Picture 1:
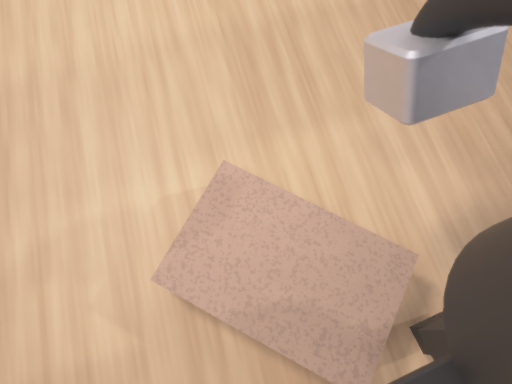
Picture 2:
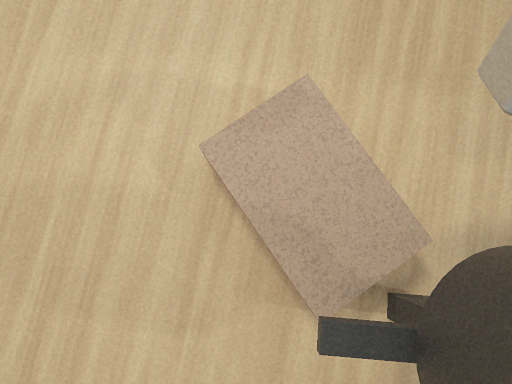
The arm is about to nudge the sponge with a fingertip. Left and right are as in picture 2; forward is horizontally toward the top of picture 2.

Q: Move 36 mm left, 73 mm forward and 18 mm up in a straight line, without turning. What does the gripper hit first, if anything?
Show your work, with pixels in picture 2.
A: Path of the gripper's tip: (409, 306) to (346, 165)
Height above the table: 7 mm to 25 mm
After 15 mm, a finger hits the sponge at (390, 271).
Answer: The sponge
